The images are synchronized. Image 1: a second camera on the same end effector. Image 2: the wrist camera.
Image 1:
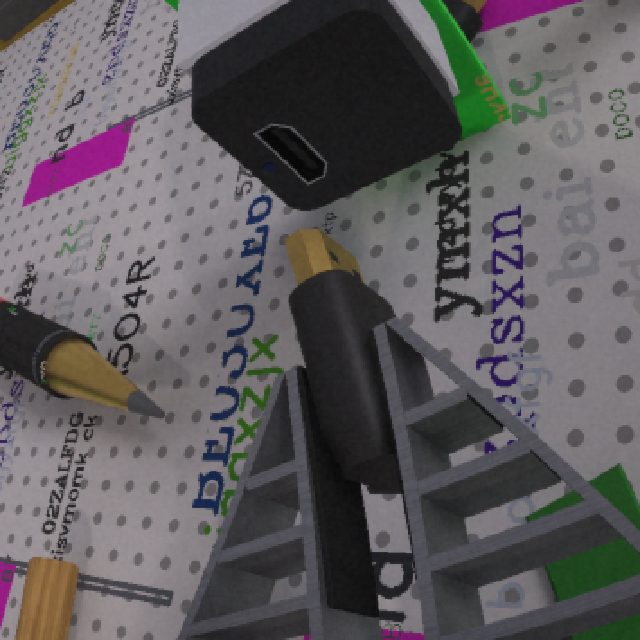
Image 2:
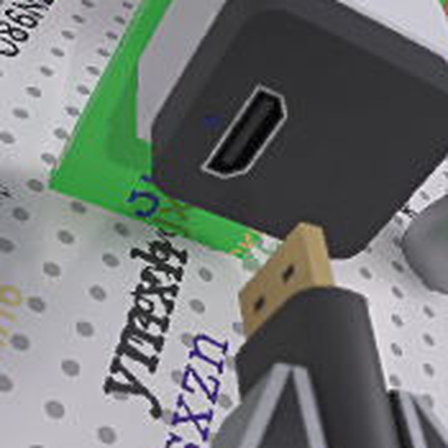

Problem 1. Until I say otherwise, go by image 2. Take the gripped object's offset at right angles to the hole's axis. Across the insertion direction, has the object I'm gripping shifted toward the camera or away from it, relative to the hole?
It has shifted away from the camera.
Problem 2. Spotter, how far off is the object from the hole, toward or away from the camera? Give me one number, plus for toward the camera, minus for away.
-1.9 mm
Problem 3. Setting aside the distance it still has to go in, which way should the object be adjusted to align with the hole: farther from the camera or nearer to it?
Nearer
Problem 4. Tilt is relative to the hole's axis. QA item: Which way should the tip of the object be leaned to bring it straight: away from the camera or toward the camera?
The tip should be leaned 9° away from the camera.
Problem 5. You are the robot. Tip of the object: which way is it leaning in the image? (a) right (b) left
b
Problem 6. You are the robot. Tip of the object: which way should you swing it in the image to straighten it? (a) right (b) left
a
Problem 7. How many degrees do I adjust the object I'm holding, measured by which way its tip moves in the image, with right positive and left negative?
5°
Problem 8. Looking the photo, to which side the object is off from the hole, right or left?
Right
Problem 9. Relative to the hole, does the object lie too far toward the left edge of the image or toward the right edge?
It lies too far toward the right edge.
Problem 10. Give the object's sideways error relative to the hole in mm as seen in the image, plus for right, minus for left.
+2.6 mm
